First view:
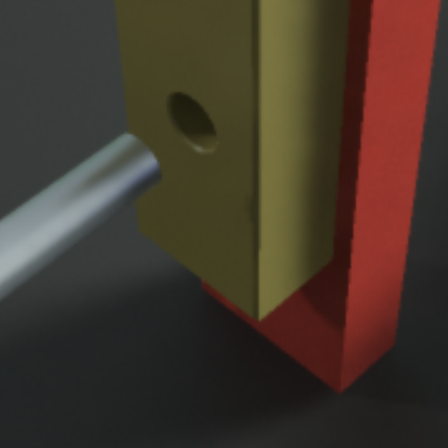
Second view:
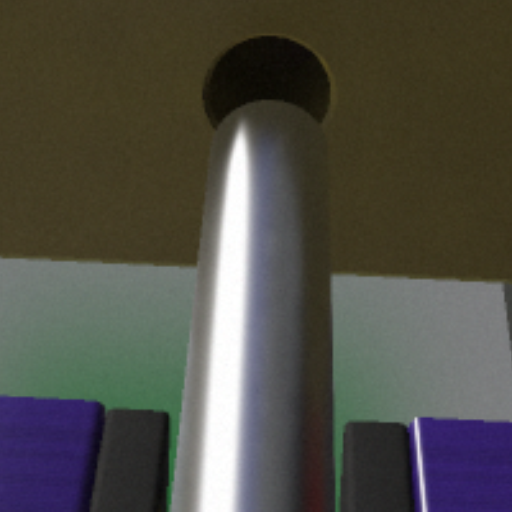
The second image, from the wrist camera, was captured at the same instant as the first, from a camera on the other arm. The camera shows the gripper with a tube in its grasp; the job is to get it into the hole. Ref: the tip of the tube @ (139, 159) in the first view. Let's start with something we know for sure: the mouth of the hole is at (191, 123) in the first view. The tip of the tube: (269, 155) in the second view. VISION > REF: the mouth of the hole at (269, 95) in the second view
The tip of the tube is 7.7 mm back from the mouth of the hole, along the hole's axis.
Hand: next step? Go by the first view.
It's lined up and straight, so slide it straight in.
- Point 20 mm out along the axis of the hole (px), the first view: (53, 222)
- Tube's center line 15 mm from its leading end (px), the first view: (33, 236)
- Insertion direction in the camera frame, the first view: [0.74, -0.53, 0.41]
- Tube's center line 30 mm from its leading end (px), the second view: (254, 475)
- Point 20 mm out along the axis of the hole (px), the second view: (261, 261)
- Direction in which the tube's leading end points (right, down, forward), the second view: [0.03, -0.26, 0.96]
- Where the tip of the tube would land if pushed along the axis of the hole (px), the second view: (272, 98)
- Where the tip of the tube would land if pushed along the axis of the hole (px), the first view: (190, 123)
